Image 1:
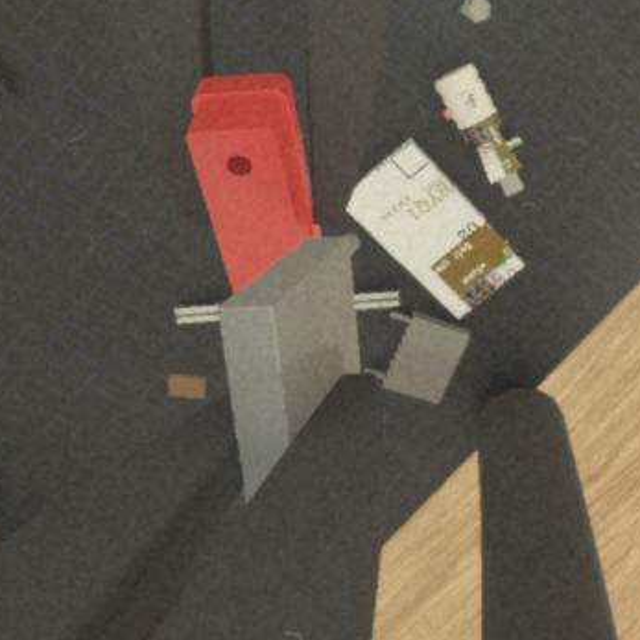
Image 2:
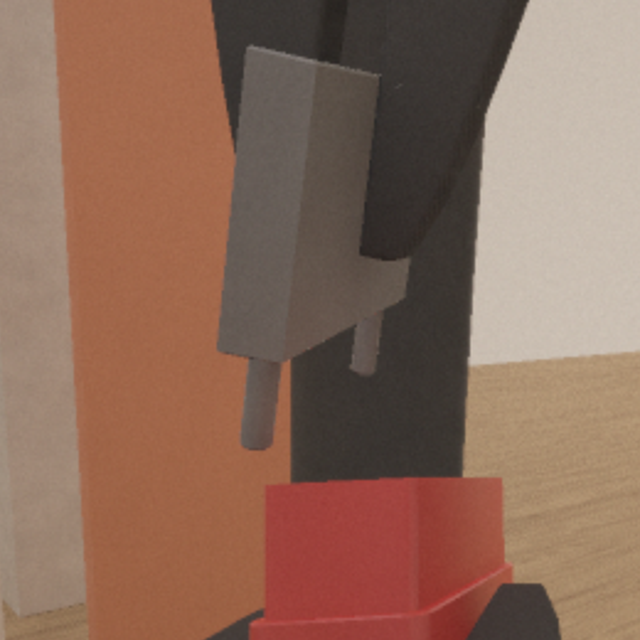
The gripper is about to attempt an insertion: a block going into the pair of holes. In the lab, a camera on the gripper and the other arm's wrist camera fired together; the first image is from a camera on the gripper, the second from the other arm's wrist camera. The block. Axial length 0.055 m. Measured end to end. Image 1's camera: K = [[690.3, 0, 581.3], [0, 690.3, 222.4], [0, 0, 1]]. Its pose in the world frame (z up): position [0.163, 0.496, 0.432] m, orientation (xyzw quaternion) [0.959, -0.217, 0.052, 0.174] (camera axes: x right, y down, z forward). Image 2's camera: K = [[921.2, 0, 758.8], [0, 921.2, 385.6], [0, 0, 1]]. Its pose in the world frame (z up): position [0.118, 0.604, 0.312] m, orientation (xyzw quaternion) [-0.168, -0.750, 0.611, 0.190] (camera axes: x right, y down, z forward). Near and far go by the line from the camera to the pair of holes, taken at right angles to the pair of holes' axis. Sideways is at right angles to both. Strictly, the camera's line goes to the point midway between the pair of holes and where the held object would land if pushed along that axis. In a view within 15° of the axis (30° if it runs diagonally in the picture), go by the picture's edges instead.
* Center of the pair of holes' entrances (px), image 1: x=261, y=249
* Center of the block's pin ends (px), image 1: x=359, y=331
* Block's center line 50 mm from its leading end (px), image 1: x=277, y=449
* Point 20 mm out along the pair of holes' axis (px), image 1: x=252, y=304
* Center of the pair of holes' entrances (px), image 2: x=410, y=480
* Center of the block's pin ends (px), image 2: x=316, y=404
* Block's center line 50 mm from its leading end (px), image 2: x=354, y=102
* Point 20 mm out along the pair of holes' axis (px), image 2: x=408, y=348
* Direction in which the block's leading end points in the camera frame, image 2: [-0.23, 0.95, 0.23]
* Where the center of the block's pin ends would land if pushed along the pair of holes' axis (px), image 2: x=316, y=486
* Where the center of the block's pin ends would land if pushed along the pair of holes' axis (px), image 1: x=358, y=295

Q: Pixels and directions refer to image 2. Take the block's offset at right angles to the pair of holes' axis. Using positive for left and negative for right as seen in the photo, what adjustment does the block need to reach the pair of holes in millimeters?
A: -13.5 mm

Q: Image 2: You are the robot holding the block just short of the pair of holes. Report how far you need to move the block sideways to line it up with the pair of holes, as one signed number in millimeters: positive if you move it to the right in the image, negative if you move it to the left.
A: +13.5 mm

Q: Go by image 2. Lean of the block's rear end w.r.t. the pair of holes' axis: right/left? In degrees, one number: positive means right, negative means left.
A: 7

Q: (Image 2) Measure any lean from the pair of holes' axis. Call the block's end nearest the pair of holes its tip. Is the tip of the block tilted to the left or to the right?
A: The tip is tilted to the left.

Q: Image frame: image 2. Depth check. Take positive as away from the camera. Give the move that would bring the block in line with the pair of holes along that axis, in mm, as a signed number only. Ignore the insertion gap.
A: -22.8

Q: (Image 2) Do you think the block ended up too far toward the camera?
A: No

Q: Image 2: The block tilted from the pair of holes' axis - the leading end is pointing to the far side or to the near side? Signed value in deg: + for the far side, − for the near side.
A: 24

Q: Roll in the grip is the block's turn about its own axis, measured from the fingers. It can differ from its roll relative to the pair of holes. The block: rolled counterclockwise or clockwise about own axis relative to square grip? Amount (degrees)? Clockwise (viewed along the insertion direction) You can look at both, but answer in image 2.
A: 0 degrees

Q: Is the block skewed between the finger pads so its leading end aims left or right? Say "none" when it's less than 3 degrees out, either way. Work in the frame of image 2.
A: none
